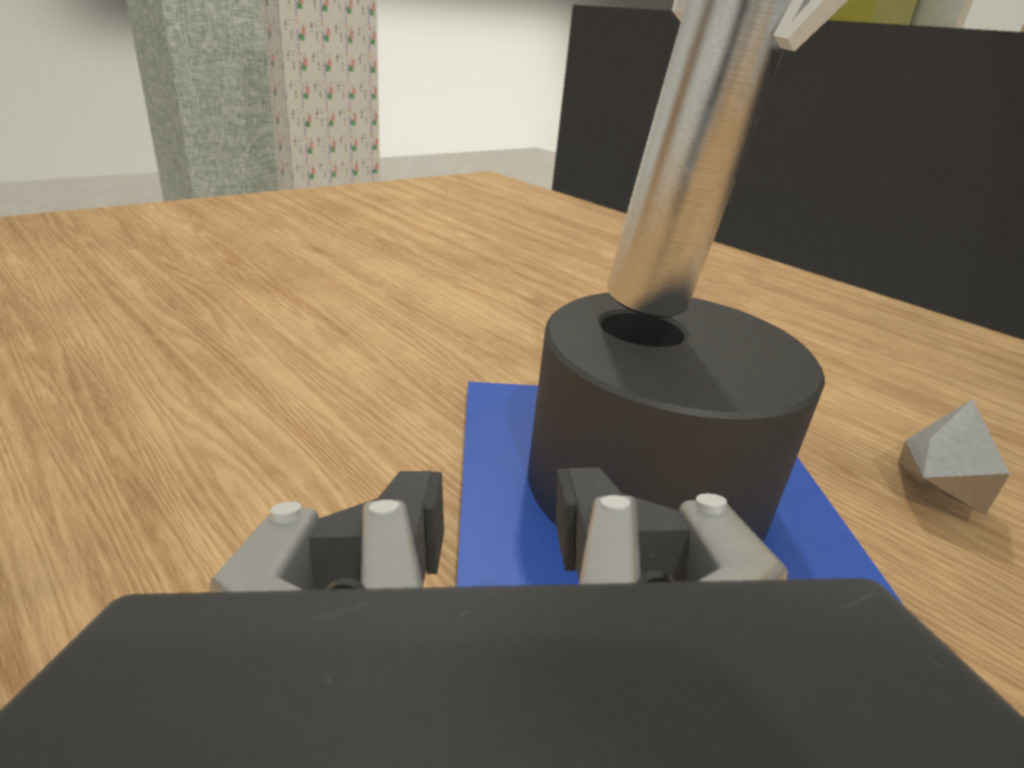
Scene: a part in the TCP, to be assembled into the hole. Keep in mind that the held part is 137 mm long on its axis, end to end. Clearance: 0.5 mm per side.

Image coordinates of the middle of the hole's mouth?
(642, 326)
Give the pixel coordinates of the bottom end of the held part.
(646, 299)
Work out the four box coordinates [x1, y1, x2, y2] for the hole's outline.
[601, 309, 684, 345]
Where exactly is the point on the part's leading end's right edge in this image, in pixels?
(681, 309)
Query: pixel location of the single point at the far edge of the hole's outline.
(645, 311)
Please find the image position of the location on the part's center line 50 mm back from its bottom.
(690, 163)
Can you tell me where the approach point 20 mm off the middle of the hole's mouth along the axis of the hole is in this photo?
(653, 276)
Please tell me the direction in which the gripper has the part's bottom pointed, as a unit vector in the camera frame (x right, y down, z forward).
[-0.17, 0.81, 0.57]
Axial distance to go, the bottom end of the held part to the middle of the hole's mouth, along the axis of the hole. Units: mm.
11 mm
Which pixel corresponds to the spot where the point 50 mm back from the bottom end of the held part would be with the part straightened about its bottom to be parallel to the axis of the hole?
(674, 158)
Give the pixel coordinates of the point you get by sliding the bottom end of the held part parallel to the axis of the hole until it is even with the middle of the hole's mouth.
(640, 326)
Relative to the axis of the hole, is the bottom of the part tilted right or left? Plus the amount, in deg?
Left, 6°
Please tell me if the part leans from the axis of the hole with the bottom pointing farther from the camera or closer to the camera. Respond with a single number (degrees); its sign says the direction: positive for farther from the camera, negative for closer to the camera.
4
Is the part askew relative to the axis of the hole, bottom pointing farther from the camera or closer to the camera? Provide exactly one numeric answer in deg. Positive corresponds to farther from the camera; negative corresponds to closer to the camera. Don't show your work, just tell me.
4
